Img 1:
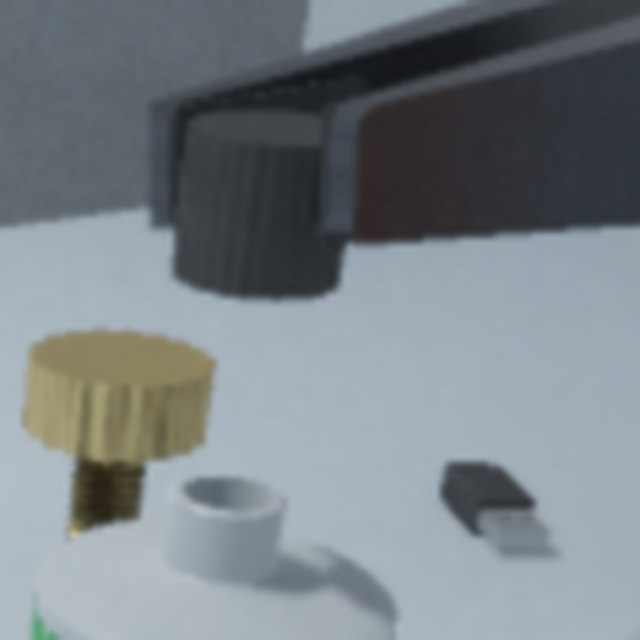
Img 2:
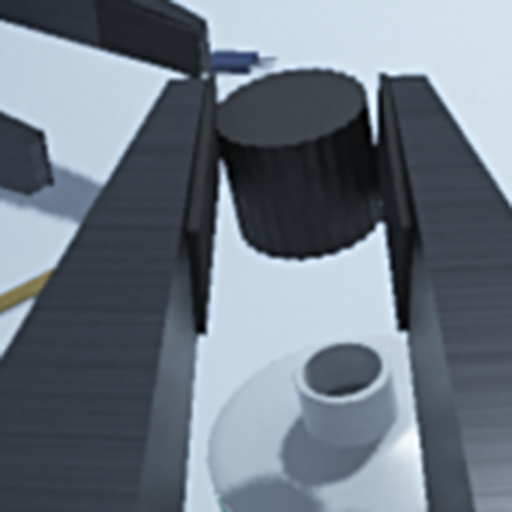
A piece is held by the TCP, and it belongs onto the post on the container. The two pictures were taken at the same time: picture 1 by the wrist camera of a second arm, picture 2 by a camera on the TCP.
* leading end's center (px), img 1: (254, 277)
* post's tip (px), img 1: (228, 493)
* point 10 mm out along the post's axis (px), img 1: (237, 431)
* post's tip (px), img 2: (342, 369)
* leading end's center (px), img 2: (312, 216)
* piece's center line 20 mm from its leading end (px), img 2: (290, 110)
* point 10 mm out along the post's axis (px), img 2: (333, 327)
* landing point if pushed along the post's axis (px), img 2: (343, 365)
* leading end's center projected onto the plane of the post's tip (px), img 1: (223, 494)
